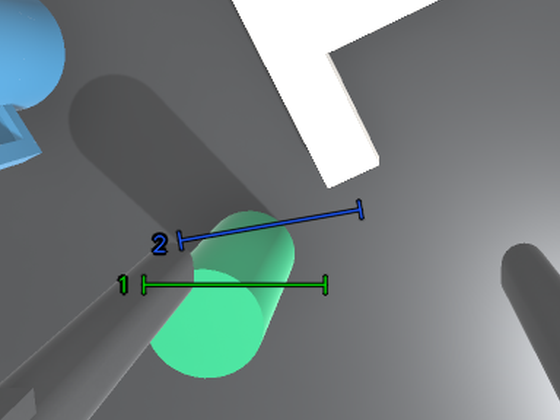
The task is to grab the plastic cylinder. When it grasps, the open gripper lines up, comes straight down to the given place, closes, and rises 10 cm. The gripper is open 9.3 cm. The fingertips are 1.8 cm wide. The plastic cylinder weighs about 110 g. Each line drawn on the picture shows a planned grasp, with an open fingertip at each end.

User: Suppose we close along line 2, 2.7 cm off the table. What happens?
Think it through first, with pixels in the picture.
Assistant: Open fingertips: (180, 240) and (360, 209)
Way in: clear.
The fingers overlap it by 3.5 cm from their tips.
They only catch its edge, so the first finger pushes it aside.
Answer: A finger catches its edge, and pushes it aside.
